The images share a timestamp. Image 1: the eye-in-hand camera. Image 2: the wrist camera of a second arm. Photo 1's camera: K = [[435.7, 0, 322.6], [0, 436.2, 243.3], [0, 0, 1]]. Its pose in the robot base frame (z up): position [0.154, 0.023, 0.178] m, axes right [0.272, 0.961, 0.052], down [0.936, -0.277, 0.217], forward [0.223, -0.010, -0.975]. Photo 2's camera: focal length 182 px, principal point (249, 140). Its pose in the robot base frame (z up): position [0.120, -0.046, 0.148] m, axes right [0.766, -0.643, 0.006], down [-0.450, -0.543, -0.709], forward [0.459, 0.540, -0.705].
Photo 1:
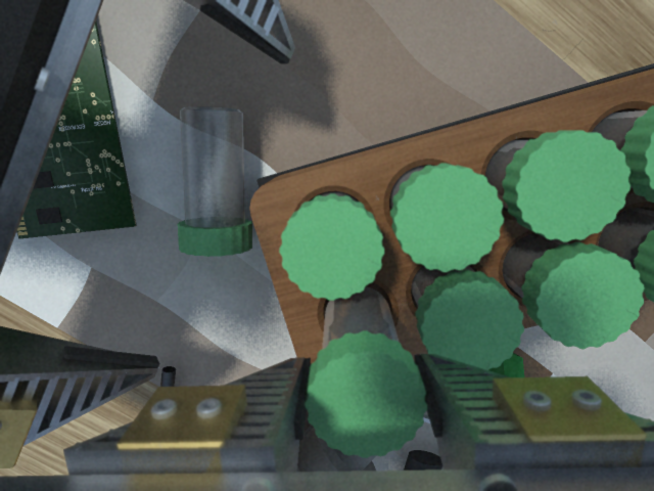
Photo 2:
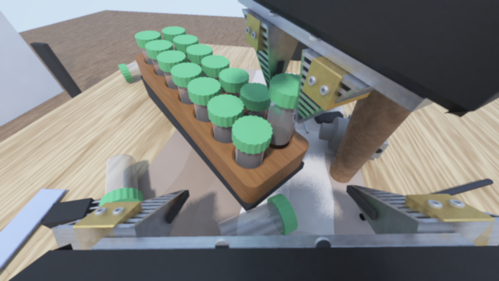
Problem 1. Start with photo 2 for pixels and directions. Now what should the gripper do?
It's lined up and straight, so guide it straight in.

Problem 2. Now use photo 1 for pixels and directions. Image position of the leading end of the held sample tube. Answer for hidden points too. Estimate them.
(357, 315)

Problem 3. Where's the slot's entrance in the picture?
(357, 313)

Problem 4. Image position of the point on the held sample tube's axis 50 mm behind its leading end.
(365, 404)

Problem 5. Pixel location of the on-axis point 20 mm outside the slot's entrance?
(360, 340)

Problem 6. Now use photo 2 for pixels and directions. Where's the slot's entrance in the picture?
(276, 136)

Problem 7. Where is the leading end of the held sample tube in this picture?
(276, 136)

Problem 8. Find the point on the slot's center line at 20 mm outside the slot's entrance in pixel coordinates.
(281, 119)

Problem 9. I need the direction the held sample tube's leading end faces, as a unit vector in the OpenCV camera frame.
[-0.07, 0.65, 0.75]

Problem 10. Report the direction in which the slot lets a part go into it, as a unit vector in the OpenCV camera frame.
[-0.07, 0.65, 0.76]

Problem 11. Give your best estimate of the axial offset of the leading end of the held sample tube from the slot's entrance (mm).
1 mm

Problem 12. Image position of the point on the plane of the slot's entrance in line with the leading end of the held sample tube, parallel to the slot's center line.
(276, 137)

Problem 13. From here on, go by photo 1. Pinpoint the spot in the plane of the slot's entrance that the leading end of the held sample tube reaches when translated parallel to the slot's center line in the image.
(357, 313)

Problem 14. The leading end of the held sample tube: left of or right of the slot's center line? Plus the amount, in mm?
0 mm
